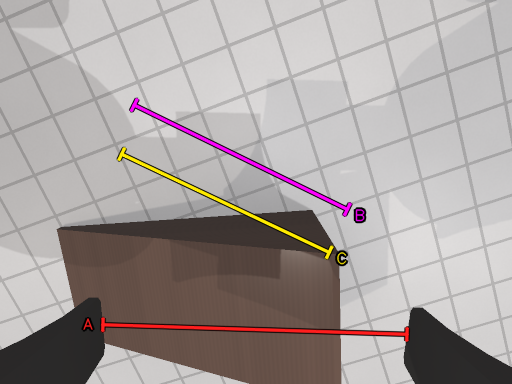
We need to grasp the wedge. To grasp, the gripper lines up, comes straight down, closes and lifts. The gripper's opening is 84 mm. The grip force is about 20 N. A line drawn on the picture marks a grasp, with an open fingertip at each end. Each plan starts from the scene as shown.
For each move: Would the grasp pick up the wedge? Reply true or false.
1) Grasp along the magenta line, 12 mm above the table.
false
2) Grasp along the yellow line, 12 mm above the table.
false
